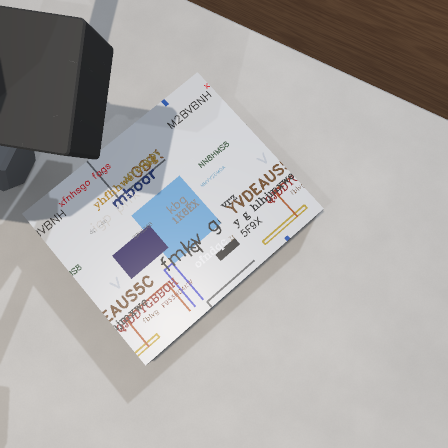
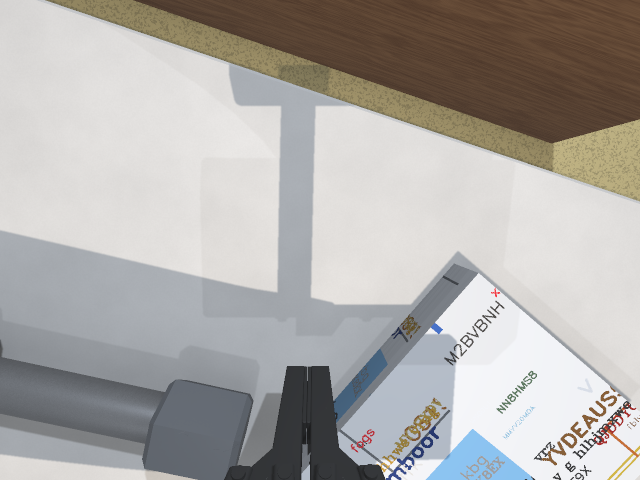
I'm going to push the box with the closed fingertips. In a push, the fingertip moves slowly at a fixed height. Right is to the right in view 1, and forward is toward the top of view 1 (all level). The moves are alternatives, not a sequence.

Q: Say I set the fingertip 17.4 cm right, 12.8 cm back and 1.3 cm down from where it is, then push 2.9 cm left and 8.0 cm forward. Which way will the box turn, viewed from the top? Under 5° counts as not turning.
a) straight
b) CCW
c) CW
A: b

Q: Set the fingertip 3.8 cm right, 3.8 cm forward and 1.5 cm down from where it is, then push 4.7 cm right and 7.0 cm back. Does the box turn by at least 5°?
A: Yes.

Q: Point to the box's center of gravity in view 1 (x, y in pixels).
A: (174, 214)

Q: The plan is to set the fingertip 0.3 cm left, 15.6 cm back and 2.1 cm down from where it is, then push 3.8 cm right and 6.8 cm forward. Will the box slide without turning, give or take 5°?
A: No.

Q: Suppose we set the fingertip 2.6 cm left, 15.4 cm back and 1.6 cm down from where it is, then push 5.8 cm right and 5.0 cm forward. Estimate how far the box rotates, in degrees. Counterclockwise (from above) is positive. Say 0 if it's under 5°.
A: 0

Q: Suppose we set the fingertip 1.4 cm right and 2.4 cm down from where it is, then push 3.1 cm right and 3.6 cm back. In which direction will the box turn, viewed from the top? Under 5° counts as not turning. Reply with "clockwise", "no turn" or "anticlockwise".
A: no turn

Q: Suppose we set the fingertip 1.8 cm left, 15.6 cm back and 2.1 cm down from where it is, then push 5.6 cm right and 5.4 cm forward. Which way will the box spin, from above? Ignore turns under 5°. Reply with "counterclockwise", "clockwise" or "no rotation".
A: no rotation

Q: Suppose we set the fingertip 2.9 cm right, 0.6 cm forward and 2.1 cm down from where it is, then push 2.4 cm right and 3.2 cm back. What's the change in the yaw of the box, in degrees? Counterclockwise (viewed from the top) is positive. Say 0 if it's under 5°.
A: 0
